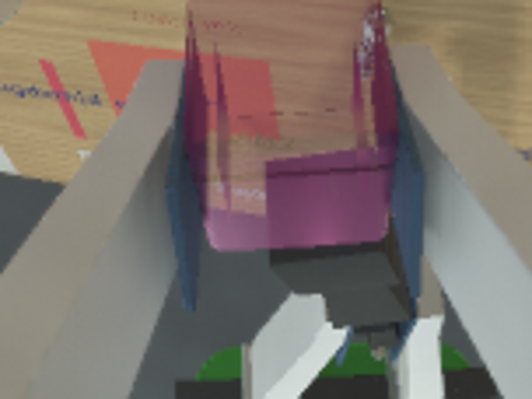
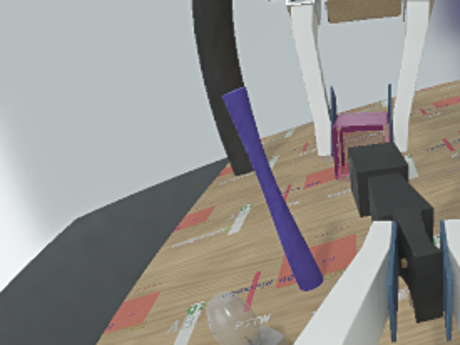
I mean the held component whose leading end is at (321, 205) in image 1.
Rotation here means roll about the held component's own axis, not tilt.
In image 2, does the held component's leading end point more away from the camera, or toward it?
away

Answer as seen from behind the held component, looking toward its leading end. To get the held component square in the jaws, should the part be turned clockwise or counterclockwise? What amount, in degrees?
1° counterclockwise
